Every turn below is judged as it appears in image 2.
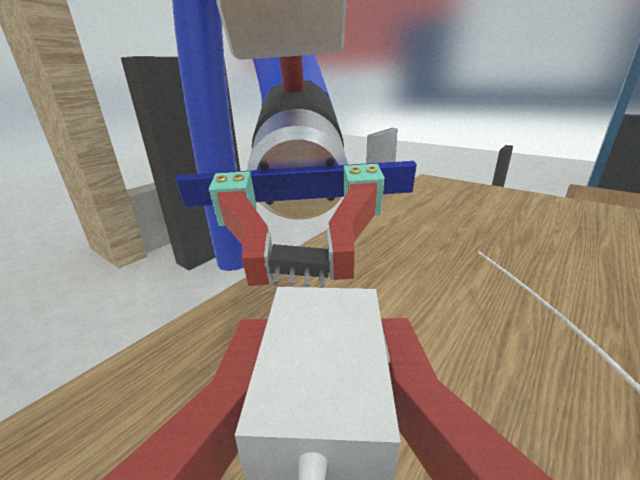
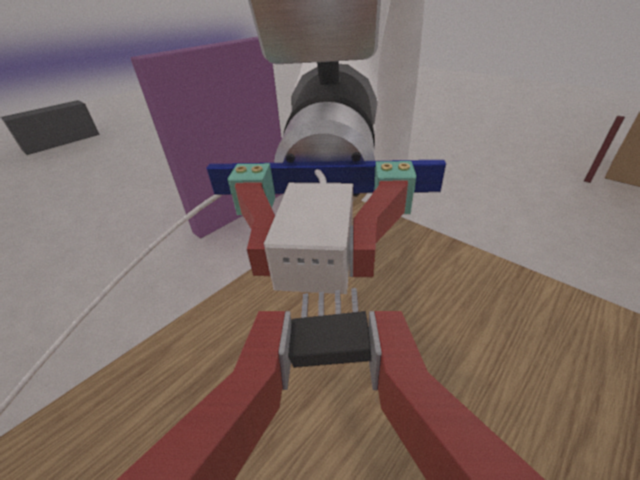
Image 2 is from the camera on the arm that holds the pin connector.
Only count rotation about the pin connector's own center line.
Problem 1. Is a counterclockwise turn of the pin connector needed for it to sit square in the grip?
no

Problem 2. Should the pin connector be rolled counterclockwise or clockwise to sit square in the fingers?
clockwise
